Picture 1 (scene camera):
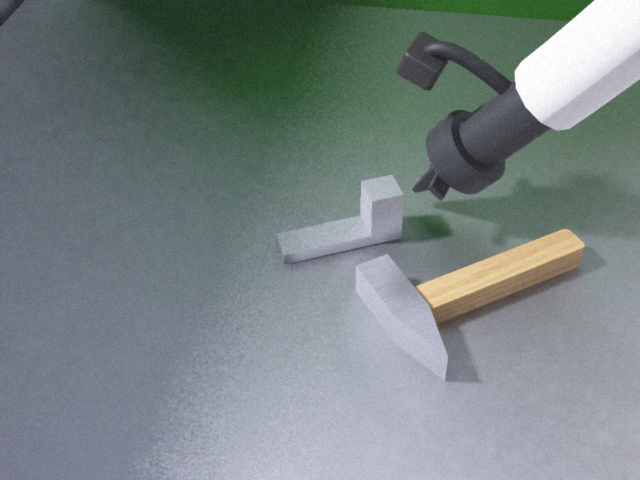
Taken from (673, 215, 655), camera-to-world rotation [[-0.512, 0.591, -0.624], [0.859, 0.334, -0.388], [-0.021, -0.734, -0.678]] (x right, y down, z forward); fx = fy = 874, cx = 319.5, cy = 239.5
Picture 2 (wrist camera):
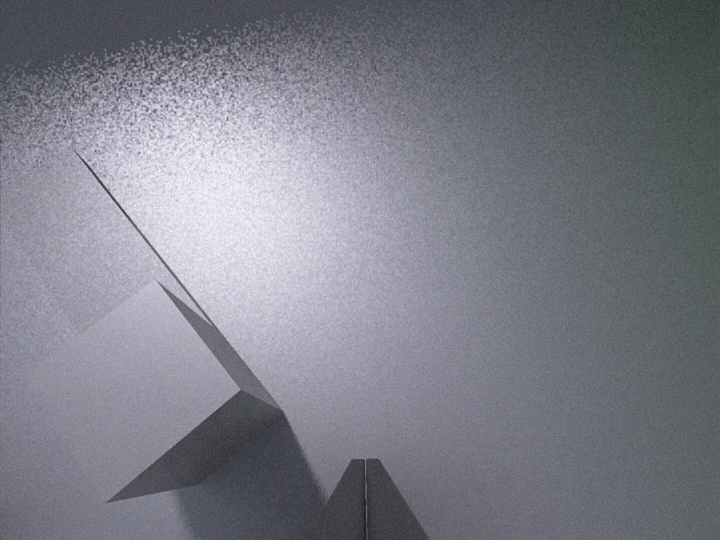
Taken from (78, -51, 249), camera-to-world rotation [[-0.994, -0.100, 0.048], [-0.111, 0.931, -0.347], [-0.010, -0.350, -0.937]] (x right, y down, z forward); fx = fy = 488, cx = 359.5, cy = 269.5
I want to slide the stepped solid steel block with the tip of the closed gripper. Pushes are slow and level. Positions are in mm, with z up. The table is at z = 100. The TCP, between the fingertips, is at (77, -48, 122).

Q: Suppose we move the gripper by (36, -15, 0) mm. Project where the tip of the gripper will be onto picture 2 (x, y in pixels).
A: (233, 387)

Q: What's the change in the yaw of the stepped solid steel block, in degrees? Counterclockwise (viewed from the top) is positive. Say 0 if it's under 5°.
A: 0

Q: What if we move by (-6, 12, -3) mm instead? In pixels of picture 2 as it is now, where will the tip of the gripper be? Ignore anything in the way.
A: (384, 522)
